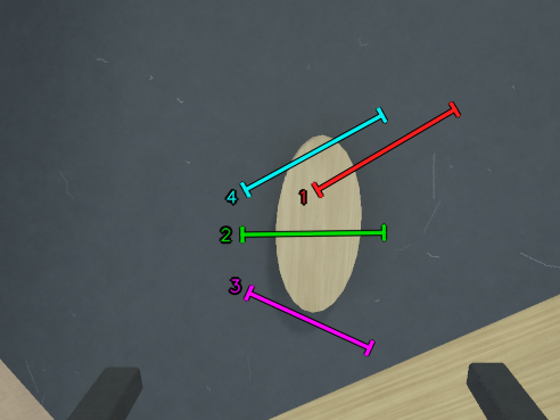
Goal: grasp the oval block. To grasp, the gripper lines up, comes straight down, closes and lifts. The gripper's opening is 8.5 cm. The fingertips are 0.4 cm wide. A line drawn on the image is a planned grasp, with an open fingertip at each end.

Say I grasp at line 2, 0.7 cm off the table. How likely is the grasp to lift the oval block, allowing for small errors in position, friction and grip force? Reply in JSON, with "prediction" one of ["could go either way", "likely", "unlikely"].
{"prediction": "likely"}
